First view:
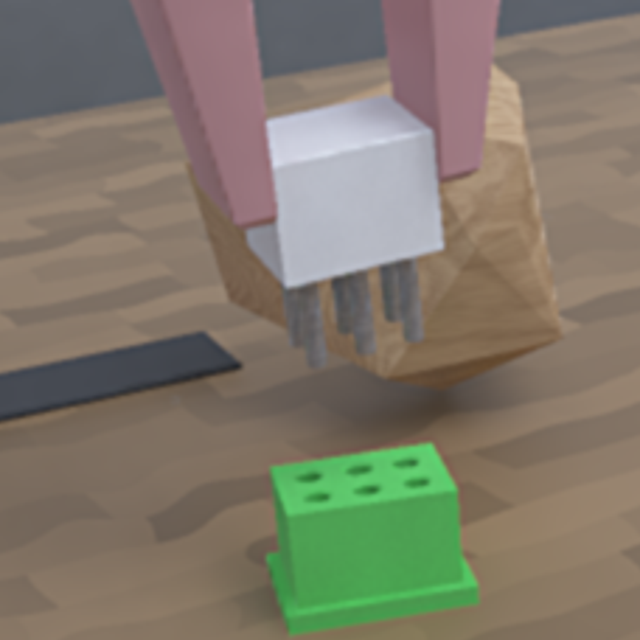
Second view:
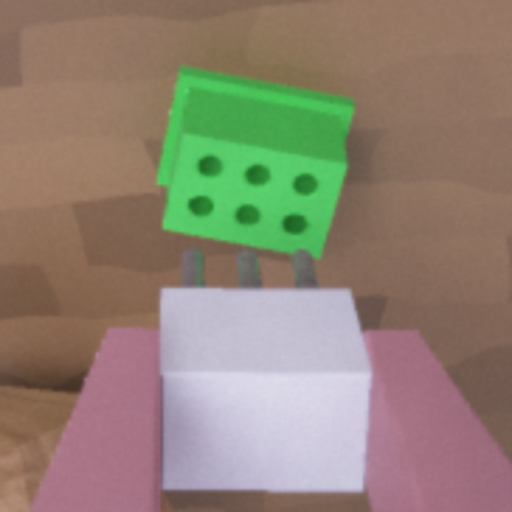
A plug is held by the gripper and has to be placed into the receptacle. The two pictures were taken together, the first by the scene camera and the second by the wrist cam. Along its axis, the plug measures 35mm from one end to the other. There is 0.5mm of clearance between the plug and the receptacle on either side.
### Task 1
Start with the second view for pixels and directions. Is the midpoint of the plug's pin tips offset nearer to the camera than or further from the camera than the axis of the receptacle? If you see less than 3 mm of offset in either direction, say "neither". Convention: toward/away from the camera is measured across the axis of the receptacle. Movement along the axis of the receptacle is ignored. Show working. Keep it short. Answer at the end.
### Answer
The second view: tip at (246, 281), receptacle at (253, 197)
The first view: tip at (356, 340), receptacle at (362, 478)
Let g be the gap along the axis, d the offset away from the second view's camera, and s the offset to the right in the second view
s ≈ -1.0 mm
In the second view it looks 12.4 mm out along the axis: 0.54 g + 0.84 d = 12.4
In the first view it looks 21.5 mm out along the axis: 0.91 g + 0.39 d - 0.14 s = 21.5
Solving: g = 23.7 mm, d = -0.5 mm
Final answer: neither
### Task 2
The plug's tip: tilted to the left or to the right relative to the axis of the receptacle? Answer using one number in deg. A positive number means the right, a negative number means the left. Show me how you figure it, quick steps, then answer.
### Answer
Tip at (246, 281)
30 mm back along its center line: (261, 408)
If it were straight, that would be at (245, 427)
The difference has a component of 15.9 px to the right
At about 8.07 px/mm, that's 15.9 / 8.07 = 2.0 mm
Its back end leans asin(2.0 / 30) = 4° that way, so its tip points to the left
Final answer: -4
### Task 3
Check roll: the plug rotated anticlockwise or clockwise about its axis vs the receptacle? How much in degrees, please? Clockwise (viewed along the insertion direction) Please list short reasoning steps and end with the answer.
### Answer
Across its tip, its midline runs from (184, 281) to (308, 282)
Matched to the receptacle, that would run from (185, 271) to (306, 291)
So it's rolled about 10° anticlockwise
Final answer: Anticlockwise, 10 deg
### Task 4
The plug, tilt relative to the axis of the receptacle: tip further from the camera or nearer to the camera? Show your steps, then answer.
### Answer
If it were straight, the plug would be seen about 37° from end-on
It's seen about 31° from end-on
Its back end leans 37 - 31 = 6° nearer to the camera, so its tip points further from the camera
Final answer: Further
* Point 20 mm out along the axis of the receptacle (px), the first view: (351, 363)
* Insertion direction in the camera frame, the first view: [0.02, 0.89, 0.45]
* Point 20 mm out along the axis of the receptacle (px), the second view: (253, 269)
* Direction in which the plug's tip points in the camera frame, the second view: [0.02, -0.32, 0.95]
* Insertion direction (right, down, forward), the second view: [0.08, -0.42, 0.91]
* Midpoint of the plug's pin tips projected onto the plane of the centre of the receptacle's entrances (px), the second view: (247, 194)
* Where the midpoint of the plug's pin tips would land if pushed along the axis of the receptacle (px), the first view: (368, 478)
